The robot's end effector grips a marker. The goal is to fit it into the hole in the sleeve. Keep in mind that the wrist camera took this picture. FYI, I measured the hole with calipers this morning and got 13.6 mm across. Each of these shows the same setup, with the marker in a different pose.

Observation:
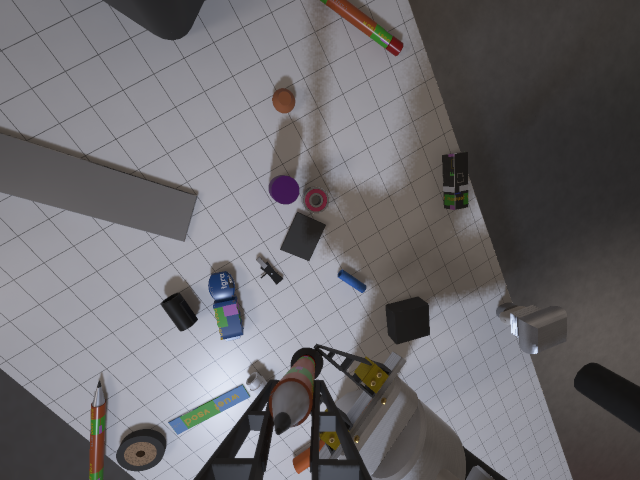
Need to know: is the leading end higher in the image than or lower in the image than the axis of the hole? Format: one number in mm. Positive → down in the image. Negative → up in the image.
0.1
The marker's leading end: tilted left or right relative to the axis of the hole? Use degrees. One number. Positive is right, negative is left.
-2
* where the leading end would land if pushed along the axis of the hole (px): (306, 364)

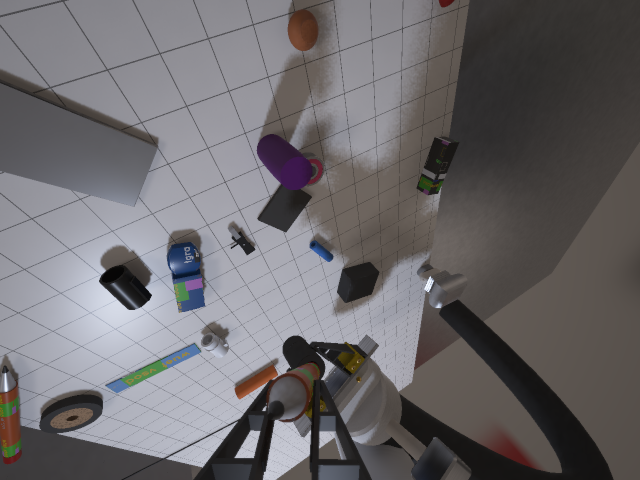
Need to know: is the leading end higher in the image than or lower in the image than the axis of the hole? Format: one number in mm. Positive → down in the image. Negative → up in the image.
-3.0
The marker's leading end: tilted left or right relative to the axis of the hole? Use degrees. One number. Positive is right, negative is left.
20
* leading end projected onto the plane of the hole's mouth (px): (307, 366)

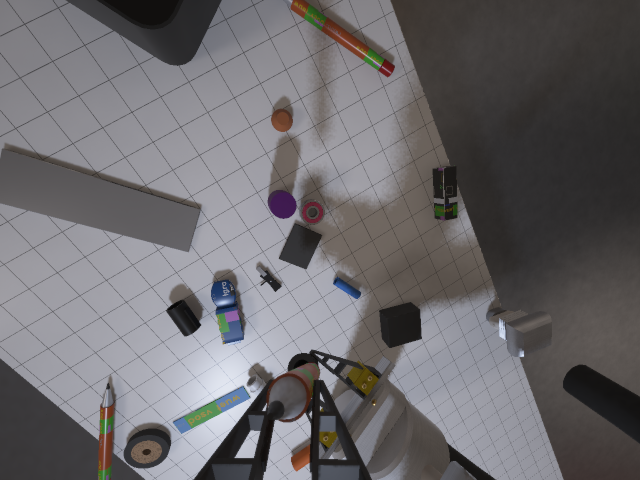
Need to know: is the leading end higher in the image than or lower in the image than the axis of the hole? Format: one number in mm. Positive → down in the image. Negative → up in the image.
1.2
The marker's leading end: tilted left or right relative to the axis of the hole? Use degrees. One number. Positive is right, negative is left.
0
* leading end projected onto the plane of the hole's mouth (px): (312, 370)

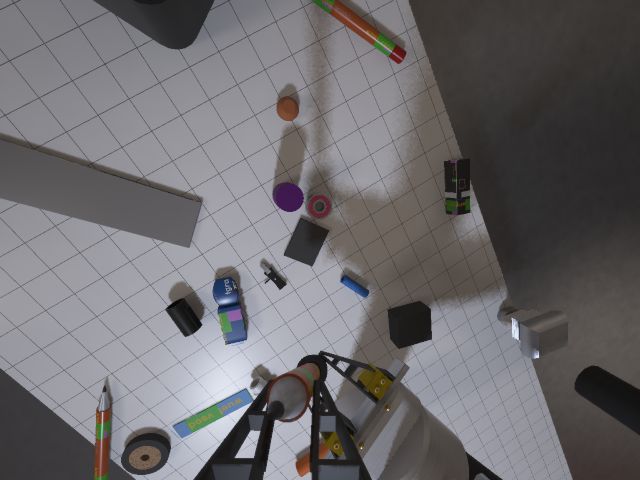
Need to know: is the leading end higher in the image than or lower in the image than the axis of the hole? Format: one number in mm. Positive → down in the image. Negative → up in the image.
0.0
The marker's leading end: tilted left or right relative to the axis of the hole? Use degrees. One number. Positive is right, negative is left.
0
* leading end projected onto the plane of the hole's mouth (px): (311, 371)
